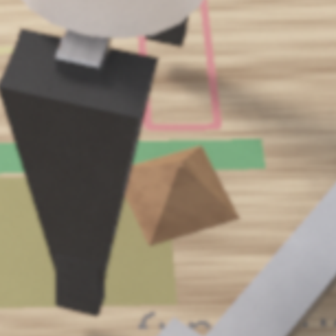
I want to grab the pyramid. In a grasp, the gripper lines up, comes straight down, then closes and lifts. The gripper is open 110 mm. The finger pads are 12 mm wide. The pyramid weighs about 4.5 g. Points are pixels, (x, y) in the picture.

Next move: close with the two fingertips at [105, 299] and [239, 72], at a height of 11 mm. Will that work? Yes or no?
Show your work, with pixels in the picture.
Way in: clear.
The fingers overlap it by 7 mm from their tips.
They meet a corner or a slope.
That's too steep for friction to hold.
Answer: No
